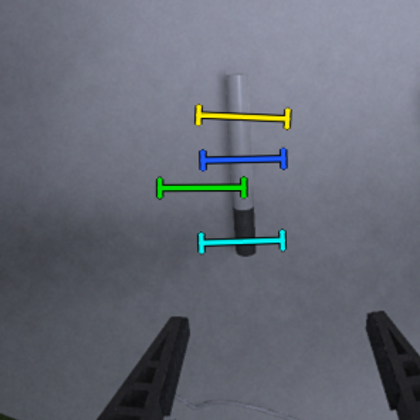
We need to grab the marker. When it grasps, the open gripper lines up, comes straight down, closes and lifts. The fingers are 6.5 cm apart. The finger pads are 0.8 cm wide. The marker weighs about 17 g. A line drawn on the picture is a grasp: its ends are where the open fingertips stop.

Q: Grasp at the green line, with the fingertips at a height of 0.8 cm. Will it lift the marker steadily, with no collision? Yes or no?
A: No
